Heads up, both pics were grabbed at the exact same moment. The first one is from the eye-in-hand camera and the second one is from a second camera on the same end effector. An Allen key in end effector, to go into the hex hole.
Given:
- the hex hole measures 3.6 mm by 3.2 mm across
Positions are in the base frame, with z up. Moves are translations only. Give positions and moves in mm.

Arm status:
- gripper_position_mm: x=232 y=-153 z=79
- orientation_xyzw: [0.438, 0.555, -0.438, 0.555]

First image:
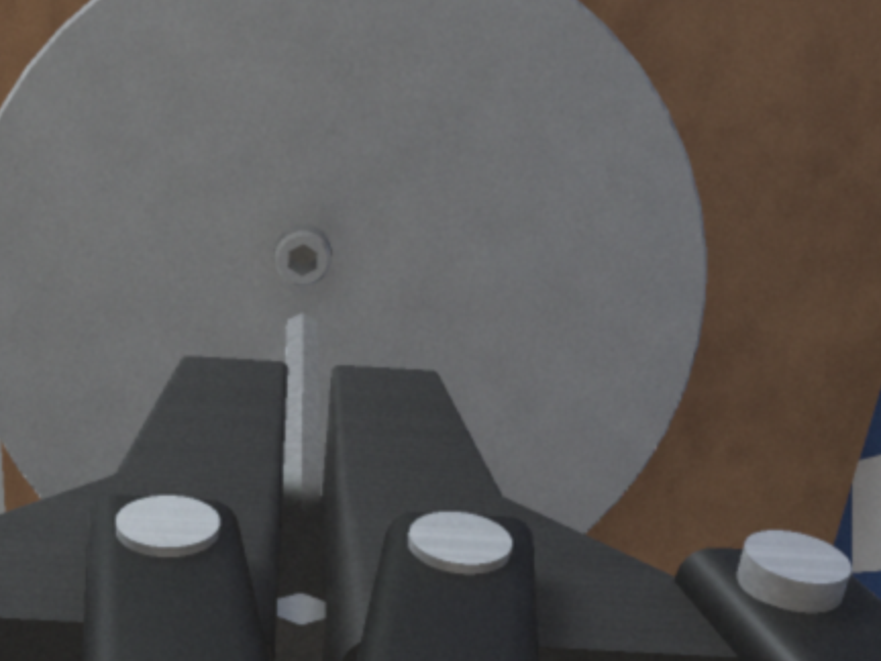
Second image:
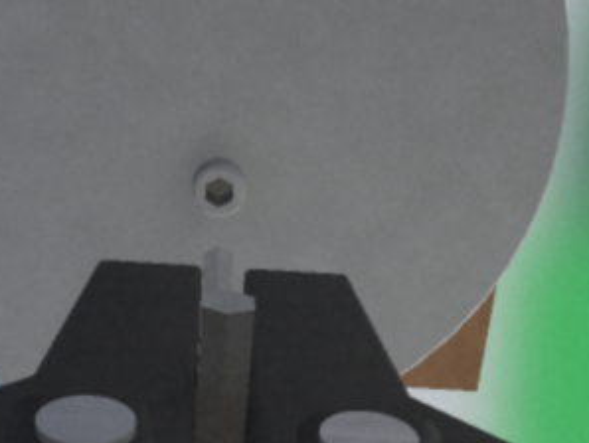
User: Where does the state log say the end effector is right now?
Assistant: x=232 y=-153 z=79
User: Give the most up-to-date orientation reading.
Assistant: [0.438, 0.555, -0.438, 0.555]
